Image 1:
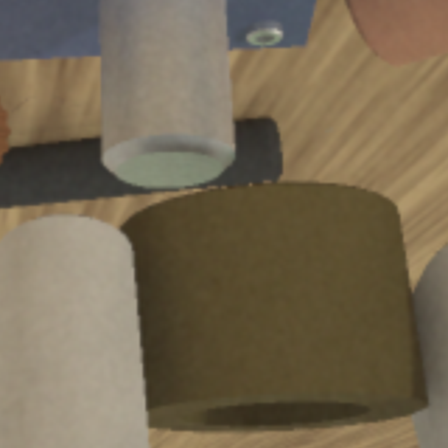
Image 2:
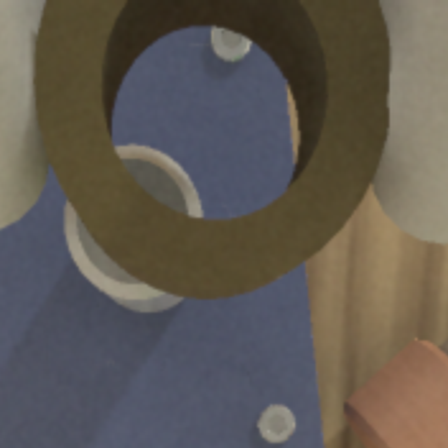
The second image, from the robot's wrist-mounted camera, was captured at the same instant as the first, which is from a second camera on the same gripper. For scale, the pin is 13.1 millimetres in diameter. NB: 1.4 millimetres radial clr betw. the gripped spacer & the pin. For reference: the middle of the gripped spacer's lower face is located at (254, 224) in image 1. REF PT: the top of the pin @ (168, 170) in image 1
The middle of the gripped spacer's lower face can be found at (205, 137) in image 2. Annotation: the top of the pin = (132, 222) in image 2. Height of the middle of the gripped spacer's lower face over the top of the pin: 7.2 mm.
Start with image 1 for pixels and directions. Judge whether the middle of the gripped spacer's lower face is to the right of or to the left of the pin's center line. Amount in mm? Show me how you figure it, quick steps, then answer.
Leading end at (254, 224), pin at (168, 170)
Gap along the axis ≈ 7.2 mm
Pushed straight on, it lands at (249, 151)
Its miss has a component of 81.5 px right
Scale that way ≈ 10.48 px/mm
Offset = 81.5 / 10.48 = 7.8 mm
Answer: 7.8 mm right
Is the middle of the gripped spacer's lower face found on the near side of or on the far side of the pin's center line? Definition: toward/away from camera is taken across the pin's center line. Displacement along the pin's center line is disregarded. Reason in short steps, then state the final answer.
Leading end at (254, 224), pin at (168, 170)
Gap along the axis ≈ 7.2 mm
Pushed straight on, it lands at (249, 151)
Its miss has a component of 15.4 px to the near side
Scale that way ≈ 3.59 px/mm
Offset = 15.4 / 3.59 = 4.3 mm
Answer: Near side
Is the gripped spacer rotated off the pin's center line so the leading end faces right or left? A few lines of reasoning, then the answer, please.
Leading end at (254, 224)
10 mm back along its center line: (266, 332)
If it were straight, that would be at (262, 331)
The difference has a component of 4.3 px right
At about 11.48 px/mm, that's 4.3 / 11.48 = 0.4 mm
Its rear end leans asin(0.4 / 10) = 2° that way, so its leading end points left
Answer: Left
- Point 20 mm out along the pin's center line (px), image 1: (177, 372)
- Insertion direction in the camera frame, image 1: [0.03, -0.93, 0.38]
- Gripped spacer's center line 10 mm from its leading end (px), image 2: (210, 113)
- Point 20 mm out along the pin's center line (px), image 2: (115, 187)
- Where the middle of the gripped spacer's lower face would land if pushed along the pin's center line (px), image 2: (205, 153)
